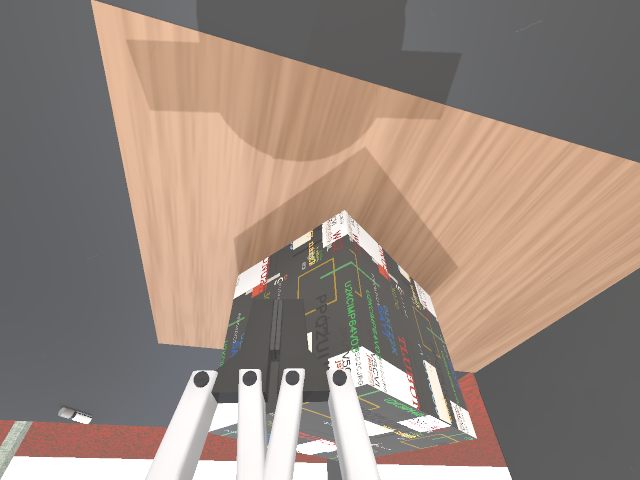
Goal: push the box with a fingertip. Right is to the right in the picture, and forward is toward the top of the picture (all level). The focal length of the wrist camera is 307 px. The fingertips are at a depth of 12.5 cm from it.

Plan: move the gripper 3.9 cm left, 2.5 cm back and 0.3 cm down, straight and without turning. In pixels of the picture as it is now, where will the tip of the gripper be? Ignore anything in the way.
(201, 331)

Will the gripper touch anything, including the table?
No
